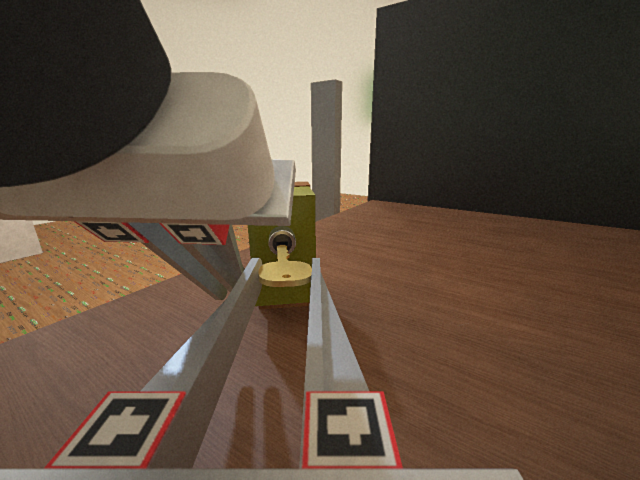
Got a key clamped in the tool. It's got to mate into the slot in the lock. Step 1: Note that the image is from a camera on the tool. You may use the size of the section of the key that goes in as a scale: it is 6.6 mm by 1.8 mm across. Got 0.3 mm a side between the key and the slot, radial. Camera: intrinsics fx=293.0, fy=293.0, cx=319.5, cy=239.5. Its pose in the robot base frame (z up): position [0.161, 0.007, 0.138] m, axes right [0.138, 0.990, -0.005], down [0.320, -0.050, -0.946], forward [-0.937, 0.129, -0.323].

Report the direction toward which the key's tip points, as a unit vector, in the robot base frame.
[-1.00, -0.02, -0.05]
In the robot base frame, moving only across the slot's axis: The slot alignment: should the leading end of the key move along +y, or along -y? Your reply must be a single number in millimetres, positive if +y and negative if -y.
0.1
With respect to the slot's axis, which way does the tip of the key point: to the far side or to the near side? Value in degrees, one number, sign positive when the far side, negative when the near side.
3
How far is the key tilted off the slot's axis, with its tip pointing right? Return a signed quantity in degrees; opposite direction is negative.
-1
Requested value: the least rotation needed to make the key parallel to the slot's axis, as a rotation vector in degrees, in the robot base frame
[0, 3, -1]
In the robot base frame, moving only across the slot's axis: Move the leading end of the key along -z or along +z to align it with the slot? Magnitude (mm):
0.1 mm +z
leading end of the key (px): [282, 246]
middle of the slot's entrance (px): [282, 243]
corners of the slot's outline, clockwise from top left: [276, 241], [287, 241], [288, 244], [276, 245]
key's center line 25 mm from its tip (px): [284, 259]
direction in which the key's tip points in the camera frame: [-0.16, -0.27, 0.95]
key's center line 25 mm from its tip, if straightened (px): [283, 261]
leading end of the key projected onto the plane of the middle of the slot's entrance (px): [282, 243]
